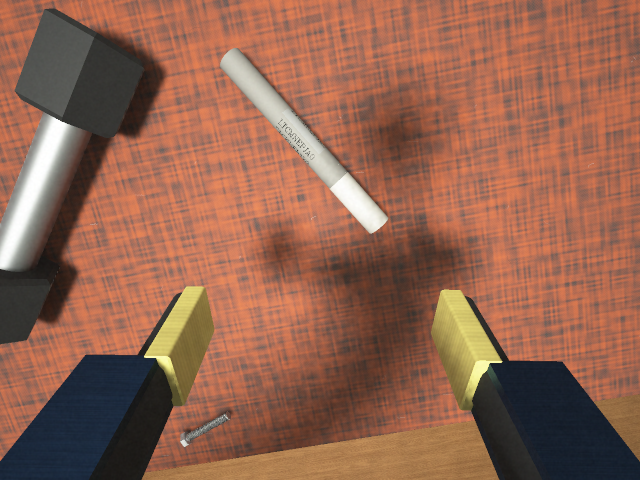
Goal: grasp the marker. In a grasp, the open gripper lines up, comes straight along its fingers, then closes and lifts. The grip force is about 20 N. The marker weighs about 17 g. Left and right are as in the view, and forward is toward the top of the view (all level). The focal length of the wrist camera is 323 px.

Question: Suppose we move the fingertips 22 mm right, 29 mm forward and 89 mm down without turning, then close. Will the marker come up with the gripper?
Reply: No.
